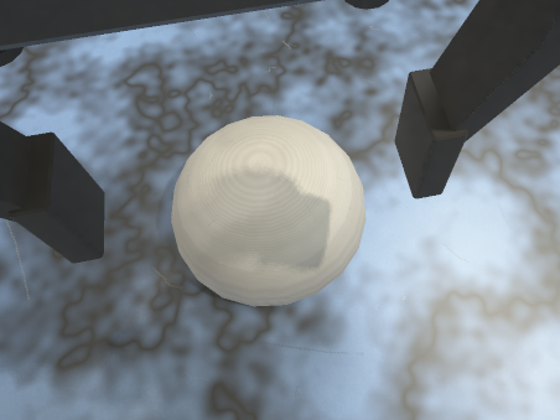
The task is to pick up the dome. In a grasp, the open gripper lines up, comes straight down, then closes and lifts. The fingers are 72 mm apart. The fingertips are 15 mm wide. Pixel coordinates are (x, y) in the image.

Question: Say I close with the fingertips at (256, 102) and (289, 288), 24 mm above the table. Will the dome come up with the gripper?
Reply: No.
